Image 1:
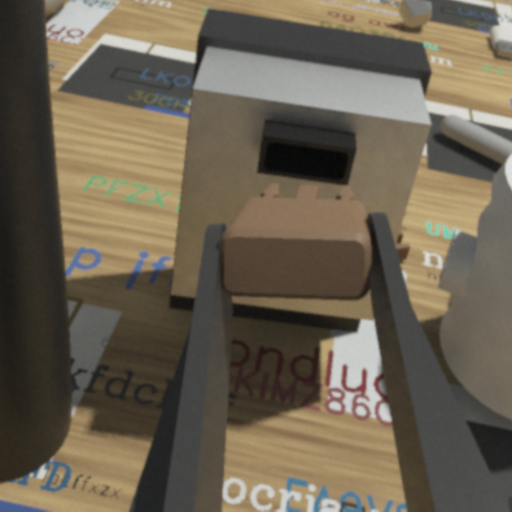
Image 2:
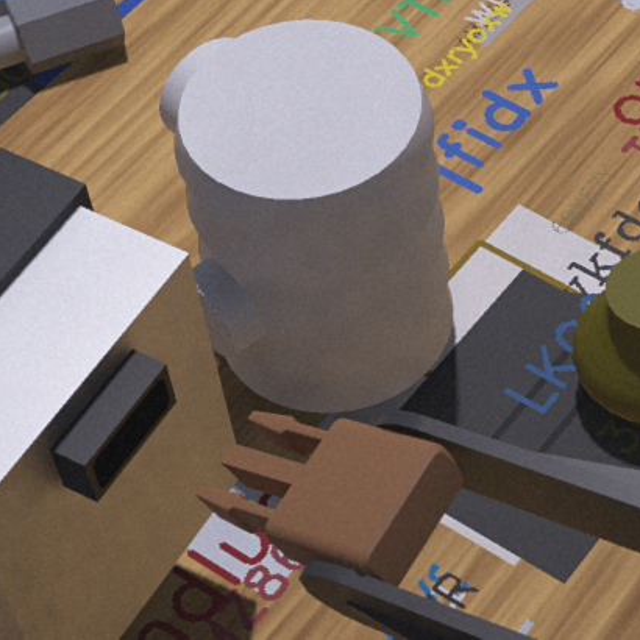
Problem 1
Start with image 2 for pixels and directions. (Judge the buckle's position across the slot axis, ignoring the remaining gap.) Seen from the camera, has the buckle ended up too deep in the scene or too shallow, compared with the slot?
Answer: Too shallow
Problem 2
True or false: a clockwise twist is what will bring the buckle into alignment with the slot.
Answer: True
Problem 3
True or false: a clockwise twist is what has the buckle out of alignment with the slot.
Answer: False
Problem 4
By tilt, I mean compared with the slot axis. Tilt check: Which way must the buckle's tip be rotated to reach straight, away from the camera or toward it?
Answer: The tip must be rotated 27° toward the camera.
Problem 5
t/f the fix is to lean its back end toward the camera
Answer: false
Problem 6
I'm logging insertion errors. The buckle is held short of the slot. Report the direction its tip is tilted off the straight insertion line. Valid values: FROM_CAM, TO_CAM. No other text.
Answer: FROM_CAM
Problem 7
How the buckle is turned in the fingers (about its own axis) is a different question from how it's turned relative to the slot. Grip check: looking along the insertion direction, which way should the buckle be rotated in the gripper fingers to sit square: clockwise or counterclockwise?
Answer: Counterclockwise
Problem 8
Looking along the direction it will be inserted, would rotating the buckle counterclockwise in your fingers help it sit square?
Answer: Yes
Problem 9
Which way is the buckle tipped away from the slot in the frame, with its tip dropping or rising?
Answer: dropping
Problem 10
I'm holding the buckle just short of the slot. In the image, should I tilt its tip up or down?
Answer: Up
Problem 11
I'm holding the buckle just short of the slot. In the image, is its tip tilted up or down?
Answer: Down
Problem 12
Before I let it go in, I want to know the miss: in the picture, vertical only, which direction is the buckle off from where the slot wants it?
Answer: Up
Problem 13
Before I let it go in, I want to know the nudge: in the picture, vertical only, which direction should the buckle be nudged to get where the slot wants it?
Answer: Down
